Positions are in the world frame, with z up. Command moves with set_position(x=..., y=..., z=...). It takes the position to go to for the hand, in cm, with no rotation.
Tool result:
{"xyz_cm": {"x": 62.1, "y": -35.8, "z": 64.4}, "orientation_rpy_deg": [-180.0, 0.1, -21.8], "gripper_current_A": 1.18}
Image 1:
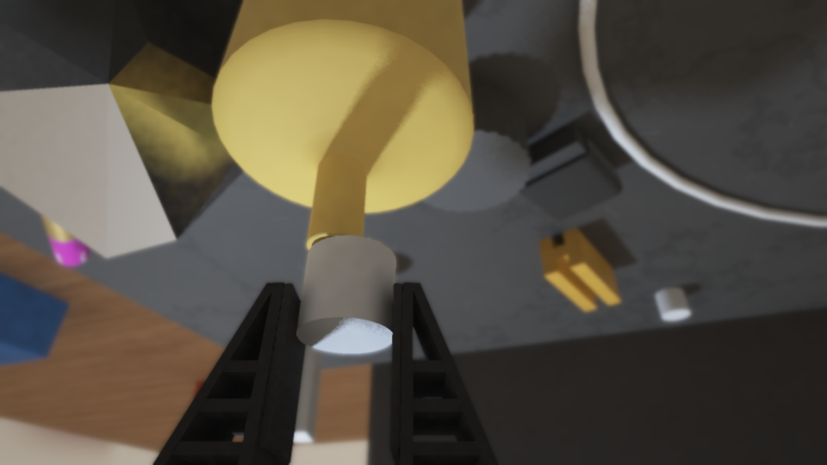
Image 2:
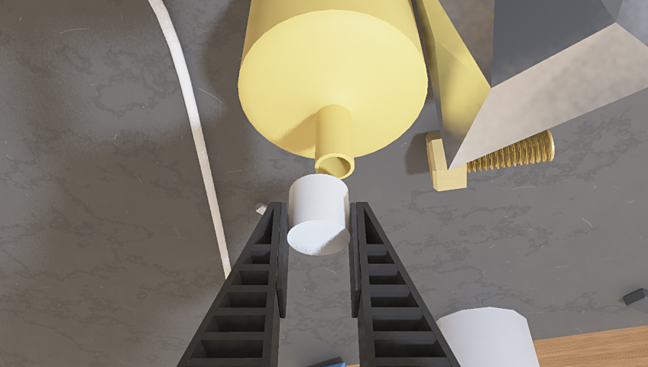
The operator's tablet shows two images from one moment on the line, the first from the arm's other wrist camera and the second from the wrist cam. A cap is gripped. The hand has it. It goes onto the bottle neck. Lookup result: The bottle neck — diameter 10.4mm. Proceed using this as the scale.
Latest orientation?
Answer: [-180.0, 0.1, -21.8]
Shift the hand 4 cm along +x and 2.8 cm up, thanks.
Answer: set_position(x=66.1, y=-35.8, z=67.2)
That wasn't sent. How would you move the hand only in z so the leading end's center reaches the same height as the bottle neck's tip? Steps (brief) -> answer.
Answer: Now at {"x": 62.1, "y": -35.8, "z": 64.4}
Move by {"x": 0.0, "y": 0.0, "z": -0.5}
x: 62.1 + 0.0 = 62.1
y: -35.8 + 0.0 = -35.8
z: 64.4 - 0.5 = 63.9
Answer: set_position(x=62.1, y=-35.8, z=63.9)
